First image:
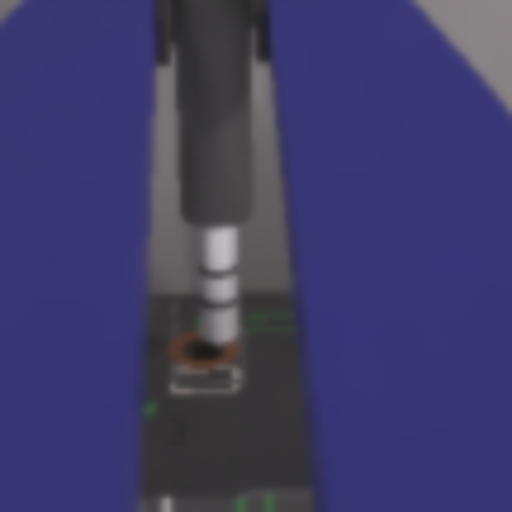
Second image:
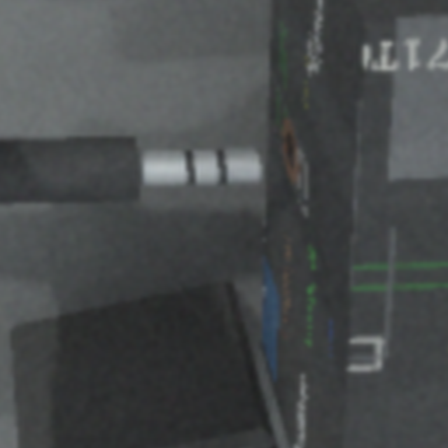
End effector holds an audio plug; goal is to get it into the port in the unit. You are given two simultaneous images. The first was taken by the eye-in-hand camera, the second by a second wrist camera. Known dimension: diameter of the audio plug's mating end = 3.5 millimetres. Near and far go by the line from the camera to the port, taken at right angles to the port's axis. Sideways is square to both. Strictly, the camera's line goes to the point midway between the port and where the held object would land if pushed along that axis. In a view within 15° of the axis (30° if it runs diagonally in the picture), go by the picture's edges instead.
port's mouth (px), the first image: (203, 349)
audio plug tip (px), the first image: (220, 337)
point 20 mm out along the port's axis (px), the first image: (197, 176)
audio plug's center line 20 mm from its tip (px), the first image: (215, 154)
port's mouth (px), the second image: (290, 150)
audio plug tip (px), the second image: (261, 165)
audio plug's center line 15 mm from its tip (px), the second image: (127, 168)
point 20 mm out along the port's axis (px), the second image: (117, 157)
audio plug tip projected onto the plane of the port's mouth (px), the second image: (300, 164)
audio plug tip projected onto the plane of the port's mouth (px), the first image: (221, 373)
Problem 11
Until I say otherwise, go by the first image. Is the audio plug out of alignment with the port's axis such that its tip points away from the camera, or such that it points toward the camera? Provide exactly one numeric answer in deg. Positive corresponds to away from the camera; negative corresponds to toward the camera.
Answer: -1
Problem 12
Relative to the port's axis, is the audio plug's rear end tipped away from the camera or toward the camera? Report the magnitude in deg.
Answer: 1° away
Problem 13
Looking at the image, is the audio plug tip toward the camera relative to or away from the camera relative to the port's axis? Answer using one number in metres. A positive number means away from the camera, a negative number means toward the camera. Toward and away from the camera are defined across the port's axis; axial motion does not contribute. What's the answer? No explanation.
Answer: -0.0043
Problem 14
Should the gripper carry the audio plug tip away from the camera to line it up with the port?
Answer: yes
